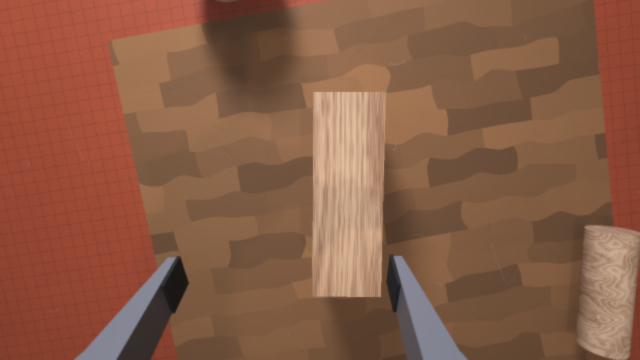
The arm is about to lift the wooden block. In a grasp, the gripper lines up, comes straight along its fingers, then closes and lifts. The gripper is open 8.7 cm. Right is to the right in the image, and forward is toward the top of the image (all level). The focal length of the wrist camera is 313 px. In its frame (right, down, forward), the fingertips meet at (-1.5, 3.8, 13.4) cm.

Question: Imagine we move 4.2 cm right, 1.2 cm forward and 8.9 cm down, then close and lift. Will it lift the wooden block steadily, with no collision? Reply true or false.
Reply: true

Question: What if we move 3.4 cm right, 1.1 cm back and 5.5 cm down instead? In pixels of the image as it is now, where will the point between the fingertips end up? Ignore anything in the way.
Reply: (352, 252)

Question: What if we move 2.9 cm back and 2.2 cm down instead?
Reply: (291, 307)
